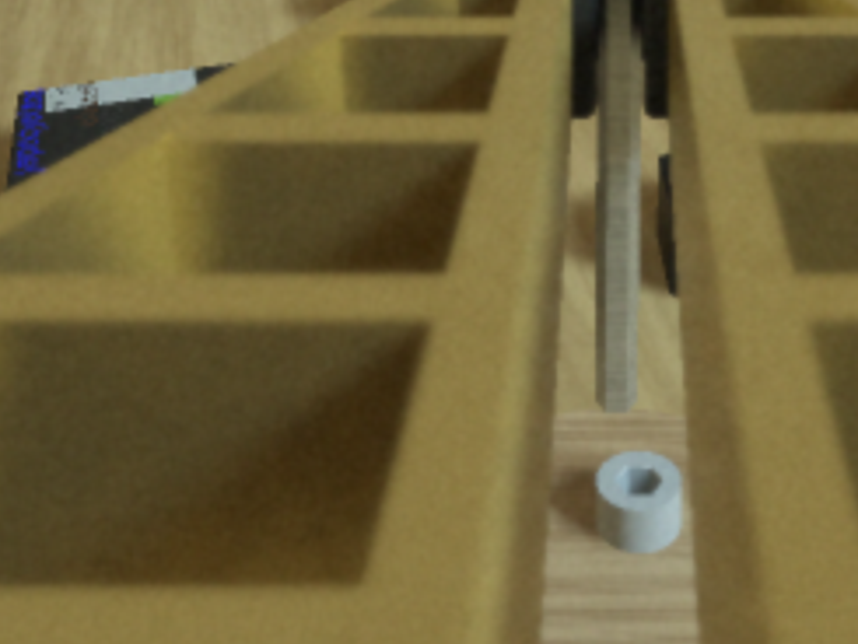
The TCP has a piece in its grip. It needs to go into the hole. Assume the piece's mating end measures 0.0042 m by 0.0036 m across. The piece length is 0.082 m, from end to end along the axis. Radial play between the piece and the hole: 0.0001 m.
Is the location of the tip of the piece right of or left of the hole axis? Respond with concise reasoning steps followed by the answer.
Bottom at (616, 403), hole at (638, 479)
Gap along the axis ≈ 7.4 mm
Pushed straight in, it lands at (616, 465)
Its miss has a component of 22.8 px left
Scale that way ≈ 9.87 px/mm
Offset = 22.8 / 9.87 = 2.3 mm
=> Left
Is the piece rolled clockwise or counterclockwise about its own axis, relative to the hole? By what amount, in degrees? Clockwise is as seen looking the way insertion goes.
Hard to tell from this view: probably between 8° clockwise and 21° counterclockwise. A closer look or another angle would help.
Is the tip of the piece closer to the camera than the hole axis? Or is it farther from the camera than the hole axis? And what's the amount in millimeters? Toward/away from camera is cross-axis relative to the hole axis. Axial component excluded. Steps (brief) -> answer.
Bottom at (616, 403), hole at (638, 479)
Gap along the axis ≈ 7.4 mm
Pushed straight in, it lands at (616, 465)
Its miss has a component of 14.2 px farther from the camera
Scale that way ≈ 6.91 px/mm
Offset = 14.2 / 6.91 = 2.1 mm
=> 2.1 mm farther
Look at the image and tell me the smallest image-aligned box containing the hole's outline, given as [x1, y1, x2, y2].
[617, 466, 660, 493]
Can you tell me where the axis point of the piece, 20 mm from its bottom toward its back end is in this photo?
(617, 226)
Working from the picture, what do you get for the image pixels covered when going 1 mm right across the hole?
9.9
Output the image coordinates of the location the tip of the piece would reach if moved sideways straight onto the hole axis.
(639, 417)
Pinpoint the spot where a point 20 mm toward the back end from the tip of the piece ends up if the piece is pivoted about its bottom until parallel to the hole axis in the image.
(616, 226)
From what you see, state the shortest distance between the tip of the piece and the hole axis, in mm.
3.1
